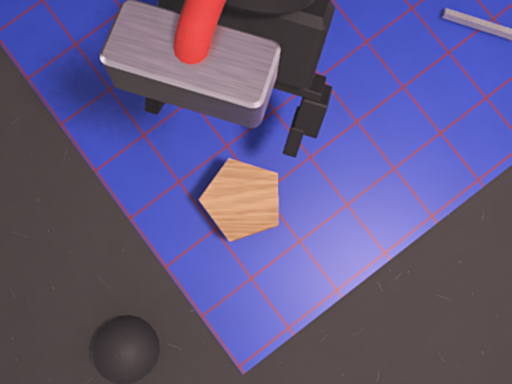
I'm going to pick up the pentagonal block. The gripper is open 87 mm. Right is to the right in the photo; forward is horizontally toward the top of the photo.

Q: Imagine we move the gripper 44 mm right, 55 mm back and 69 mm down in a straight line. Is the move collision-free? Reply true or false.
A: false
